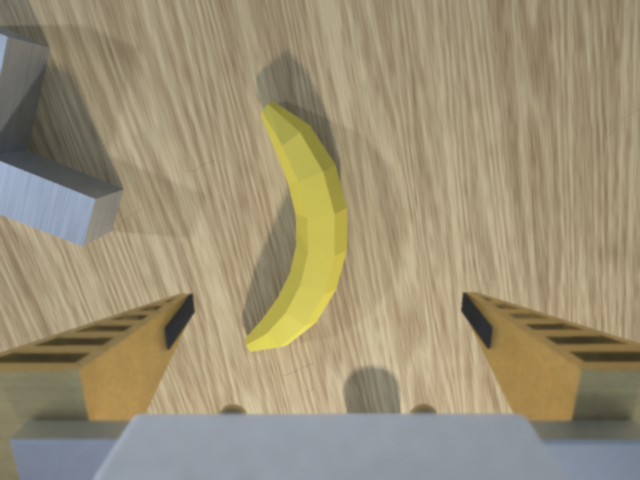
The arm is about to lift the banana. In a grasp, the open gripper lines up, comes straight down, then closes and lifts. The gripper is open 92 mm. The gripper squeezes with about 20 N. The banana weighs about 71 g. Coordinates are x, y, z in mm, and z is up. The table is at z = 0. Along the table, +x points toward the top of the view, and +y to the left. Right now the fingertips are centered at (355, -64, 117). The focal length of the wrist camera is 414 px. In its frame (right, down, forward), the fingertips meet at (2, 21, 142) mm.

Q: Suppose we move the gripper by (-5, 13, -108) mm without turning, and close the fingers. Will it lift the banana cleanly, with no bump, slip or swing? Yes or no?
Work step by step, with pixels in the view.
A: Open fingertips: (227, 233) and (381, 232)
Their height above the table: 9 mm
Way in: clear.
The fingers overlap it by 17 mm from their tips.
Width at the pads: 30 mm
Once gripped, the pads press on it head-on.
Weight: about 71 g
Center of mass: (305, 245), 12 mm horizontally from the middle of where it's gripped
The pads can hold that.
Answer: Yes
